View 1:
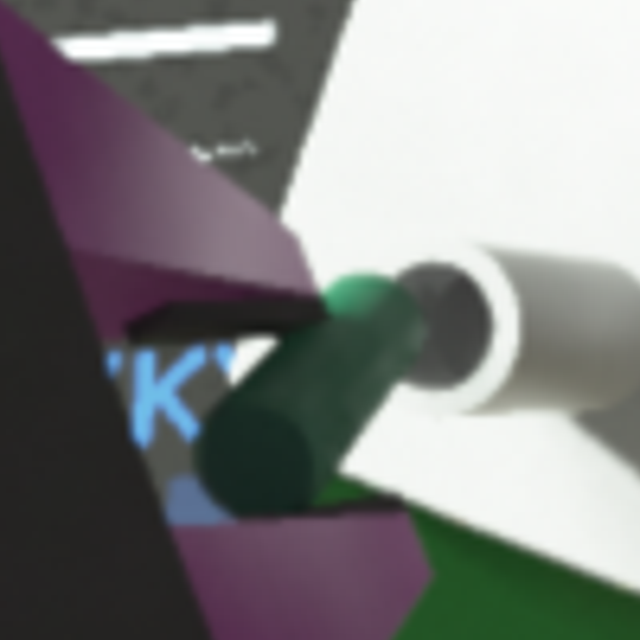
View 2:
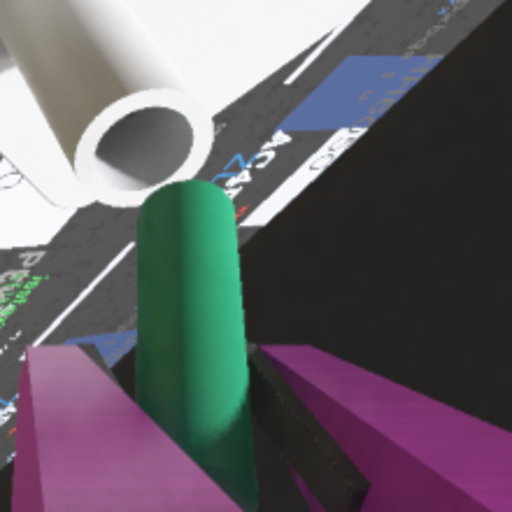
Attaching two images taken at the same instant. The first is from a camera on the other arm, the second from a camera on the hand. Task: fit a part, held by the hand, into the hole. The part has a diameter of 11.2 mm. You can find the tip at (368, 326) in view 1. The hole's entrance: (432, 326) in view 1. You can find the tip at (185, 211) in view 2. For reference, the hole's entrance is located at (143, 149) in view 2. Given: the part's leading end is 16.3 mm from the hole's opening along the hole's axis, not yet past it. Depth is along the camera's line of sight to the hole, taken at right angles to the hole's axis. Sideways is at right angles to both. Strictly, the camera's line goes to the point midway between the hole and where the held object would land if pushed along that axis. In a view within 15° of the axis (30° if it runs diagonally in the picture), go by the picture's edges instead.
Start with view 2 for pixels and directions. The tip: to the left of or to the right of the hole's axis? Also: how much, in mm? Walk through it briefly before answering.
Tip at (185, 211), hole at (143, 149)
Gap along the axis ≈ 16.3 mm
Pushed straight in, it lands at (143, 147)
Its miss has a component of 1.8 px to the right
Scale that way ≈ 7.95 px/mm
Offset = 1.8 / 7.95 = 0.2 mm
Answer: right, 0.2 mm

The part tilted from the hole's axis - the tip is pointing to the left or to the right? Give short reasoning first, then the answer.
Tip at (185, 211)
30 mm back along its center line: (191, 372)
If it were straight, that would be at (283, 362)
The difference has a component of 83.1 px to the left
At about 9.96 px/mm, that's 83.1 / 9.96 = 8.3 mm
Its rear end leans asin(8.3 / 30) = 16° that way, so its tip points to the right
Answer: right

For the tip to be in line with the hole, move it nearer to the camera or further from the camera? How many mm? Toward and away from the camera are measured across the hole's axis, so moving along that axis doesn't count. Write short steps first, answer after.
View 2: tip at (185, 211), hole at (143, 149)
View 1: tip at (368, 326), hole at (432, 326)
Let g be the gap along the axis, d the offset away from view 2's camera, and s the offset to the right in view 2
s ≈ 0.2 mm
In view 2 it looks 9.5 mm out along the axis: 0.6 g + 0.8 d = 9.5
In view 1 it looks 0.3 mm across the axis (down is positive): -0.91 d - 0.41 s = 0.3
Solving: g = 16.4 mm, d = -0.4 mm
Answer: further, 0.4 mm
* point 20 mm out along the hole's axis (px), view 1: (357, 323)
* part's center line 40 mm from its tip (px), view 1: (282, 431)
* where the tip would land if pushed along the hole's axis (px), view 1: (429, 328)
